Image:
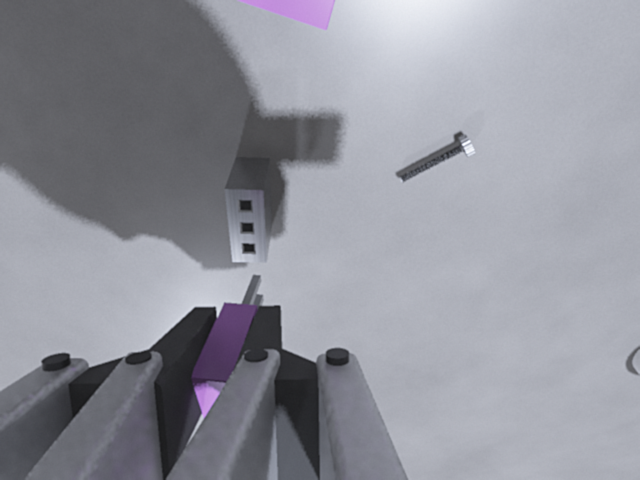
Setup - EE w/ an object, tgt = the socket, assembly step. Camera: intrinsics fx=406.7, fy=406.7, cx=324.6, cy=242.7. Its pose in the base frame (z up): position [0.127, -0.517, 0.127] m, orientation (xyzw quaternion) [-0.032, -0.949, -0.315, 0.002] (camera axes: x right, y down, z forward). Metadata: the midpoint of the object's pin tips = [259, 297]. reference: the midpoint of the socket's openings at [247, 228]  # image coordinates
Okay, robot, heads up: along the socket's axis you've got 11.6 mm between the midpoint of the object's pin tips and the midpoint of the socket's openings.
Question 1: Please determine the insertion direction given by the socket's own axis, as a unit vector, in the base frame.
[0.00, 0.00, -1.00]

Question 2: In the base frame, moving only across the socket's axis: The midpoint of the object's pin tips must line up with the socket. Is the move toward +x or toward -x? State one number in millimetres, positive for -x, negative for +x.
-2

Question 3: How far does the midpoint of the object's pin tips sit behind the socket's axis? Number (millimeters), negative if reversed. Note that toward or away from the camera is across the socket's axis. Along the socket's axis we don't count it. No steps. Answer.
+17

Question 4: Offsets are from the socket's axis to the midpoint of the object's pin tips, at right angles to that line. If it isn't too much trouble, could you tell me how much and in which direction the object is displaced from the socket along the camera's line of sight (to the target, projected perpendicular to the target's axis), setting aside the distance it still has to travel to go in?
17 mm away from the camera

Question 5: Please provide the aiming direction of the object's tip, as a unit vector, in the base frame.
[-0.14, 0.01, -0.99]

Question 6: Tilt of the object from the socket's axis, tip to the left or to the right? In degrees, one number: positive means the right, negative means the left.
+8

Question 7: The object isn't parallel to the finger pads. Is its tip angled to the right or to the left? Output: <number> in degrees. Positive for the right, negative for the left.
+8

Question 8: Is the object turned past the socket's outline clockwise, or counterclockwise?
counterclockwise

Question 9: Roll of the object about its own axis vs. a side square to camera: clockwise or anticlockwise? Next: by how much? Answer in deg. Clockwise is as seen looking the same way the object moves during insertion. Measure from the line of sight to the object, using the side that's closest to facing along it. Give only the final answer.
anticlockwise, 20°

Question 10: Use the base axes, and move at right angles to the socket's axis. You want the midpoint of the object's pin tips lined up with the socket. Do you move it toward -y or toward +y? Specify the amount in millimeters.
-y, 18 mm

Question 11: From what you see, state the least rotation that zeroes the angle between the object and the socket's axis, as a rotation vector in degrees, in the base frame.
[-1, -8, 0]

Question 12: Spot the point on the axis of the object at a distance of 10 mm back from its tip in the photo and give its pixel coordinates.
[251, 320]

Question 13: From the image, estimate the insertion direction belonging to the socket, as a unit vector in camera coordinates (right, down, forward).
[-0.02, -0.60, 0.80]

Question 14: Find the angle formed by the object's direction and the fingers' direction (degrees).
27°

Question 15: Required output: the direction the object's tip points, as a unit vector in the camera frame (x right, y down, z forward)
[0.12, -0.59, 0.80]

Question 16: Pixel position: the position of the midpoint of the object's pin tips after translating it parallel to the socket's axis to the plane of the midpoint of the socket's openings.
[263, 272]

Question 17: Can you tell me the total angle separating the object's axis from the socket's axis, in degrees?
8°
